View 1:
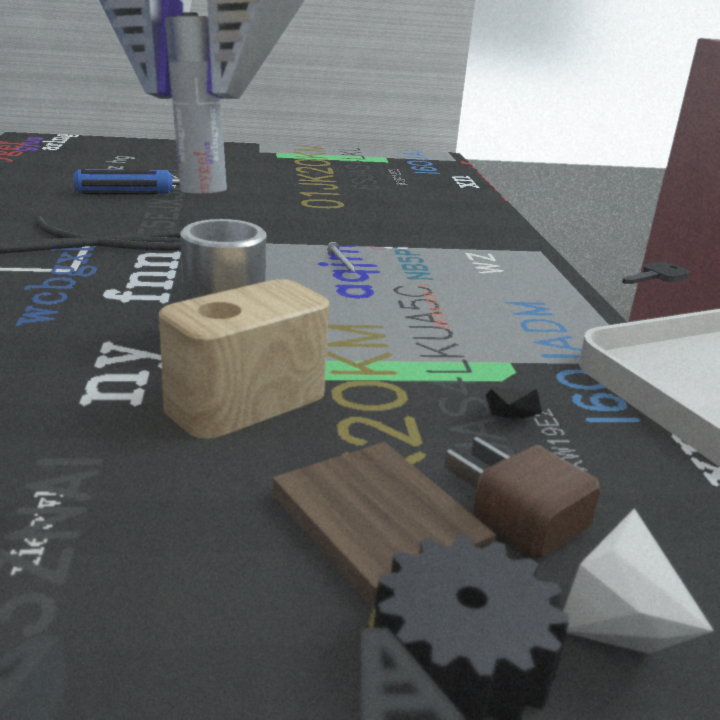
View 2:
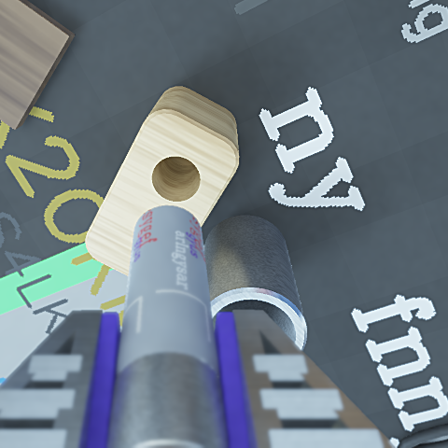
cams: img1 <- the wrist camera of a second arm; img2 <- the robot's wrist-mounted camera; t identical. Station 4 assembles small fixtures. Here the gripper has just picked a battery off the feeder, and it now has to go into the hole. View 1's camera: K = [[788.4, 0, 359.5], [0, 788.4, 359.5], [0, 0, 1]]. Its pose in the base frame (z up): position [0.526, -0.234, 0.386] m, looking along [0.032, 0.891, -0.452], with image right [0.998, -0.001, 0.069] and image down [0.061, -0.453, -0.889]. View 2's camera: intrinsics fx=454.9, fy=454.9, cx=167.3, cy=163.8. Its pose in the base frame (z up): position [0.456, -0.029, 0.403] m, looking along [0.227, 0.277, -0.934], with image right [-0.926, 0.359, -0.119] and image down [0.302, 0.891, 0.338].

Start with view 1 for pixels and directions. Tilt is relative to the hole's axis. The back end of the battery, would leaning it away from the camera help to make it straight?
No
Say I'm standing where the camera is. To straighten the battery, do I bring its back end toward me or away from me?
Toward
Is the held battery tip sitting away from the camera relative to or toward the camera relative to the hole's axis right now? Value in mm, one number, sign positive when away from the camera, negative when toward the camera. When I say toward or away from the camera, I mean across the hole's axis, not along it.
-3
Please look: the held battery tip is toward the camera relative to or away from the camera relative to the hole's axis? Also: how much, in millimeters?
toward, 3 mm
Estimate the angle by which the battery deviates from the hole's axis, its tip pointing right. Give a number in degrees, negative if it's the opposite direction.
3.4
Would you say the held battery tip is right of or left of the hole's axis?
left
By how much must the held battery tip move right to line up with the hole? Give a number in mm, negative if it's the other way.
5
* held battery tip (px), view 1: (203, 190)
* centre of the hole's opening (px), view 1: (219, 310)
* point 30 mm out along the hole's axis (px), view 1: (218, 225)
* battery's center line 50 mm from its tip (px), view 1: (190, 17)
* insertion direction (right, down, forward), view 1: [-0.07, 0.89, 0.45]
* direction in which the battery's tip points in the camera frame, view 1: [0.01, 0.94, 0.34]
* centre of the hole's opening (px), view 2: (175, 179)
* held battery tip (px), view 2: (167, 233)
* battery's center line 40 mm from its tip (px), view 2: (167, 404)
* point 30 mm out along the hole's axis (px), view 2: (163, 225)
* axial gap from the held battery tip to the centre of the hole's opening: 42 mm
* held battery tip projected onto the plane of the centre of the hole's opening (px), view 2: (184, 165)
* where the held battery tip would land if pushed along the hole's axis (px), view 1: (206, 313)
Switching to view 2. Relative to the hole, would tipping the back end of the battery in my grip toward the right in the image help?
No
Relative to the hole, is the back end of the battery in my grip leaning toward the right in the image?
Yes
